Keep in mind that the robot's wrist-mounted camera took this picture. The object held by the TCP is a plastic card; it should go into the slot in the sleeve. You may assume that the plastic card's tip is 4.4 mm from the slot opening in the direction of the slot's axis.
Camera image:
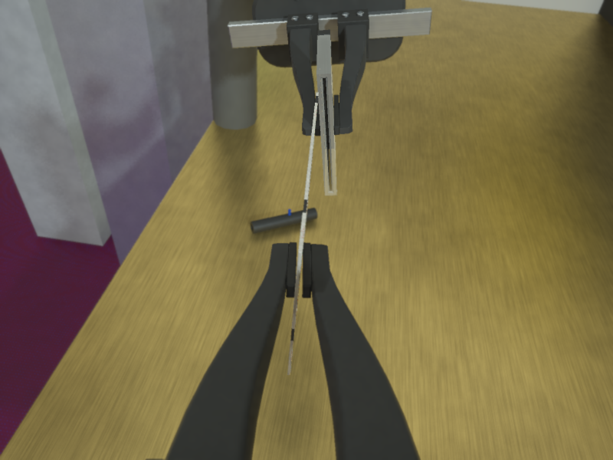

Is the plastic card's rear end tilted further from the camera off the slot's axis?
No

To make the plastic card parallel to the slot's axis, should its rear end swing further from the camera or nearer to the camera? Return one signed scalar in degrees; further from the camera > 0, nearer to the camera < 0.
2.9

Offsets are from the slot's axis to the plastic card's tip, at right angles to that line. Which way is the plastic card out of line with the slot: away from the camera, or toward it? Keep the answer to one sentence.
It is out of line away from the camera.

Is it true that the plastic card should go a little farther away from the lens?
No

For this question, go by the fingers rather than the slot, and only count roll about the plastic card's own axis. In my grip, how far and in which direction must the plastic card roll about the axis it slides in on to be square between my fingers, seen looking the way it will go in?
2.6° counterclockwise

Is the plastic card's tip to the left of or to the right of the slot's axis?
Left

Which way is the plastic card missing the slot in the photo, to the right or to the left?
It's missing it to the left.

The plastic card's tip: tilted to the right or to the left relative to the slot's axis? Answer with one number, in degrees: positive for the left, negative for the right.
-2.2

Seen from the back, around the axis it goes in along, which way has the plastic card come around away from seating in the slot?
Clockwise

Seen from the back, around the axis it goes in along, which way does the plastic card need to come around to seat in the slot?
Counterclockwise
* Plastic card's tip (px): (311, 153)
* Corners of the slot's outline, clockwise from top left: (322, 82), (325, 81), (331, 190), (329, 190)
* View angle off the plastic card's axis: 32.3°
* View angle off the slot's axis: 33.6°
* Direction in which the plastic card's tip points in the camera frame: [0.07, -0.66, 0.74]
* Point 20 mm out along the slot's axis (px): (327, 170)
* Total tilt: 3.6°
